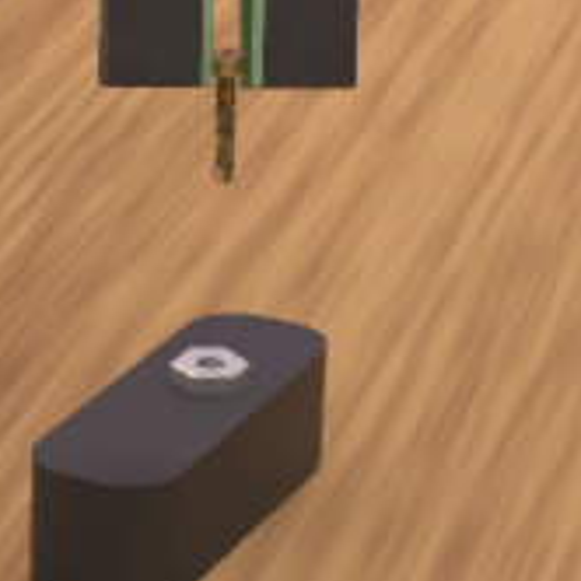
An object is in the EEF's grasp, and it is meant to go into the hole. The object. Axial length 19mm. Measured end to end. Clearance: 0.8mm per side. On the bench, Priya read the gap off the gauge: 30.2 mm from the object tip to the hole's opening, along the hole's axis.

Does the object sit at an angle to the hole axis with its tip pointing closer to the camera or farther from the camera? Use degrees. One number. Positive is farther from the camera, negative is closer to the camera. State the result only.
0
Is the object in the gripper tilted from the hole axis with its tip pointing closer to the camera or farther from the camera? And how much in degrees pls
0°
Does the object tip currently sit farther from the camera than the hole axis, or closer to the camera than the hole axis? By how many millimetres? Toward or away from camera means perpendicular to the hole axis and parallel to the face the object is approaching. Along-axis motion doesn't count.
closer, 5.5 mm
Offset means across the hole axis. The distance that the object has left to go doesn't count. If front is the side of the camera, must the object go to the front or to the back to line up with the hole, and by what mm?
To the back, 5.5 mm.
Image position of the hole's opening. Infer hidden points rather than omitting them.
(210, 361)
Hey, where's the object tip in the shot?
(224, 180)
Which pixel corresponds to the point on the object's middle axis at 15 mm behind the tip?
(226, 79)
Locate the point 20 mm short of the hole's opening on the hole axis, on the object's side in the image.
(216, 234)
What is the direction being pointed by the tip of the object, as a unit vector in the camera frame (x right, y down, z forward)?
[0.01, 0.91, 0.41]
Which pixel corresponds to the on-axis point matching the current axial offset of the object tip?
(219, 167)
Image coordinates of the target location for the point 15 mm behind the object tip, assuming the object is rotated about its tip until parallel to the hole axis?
(228, 79)
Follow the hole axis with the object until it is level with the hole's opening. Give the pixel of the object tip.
(215, 376)
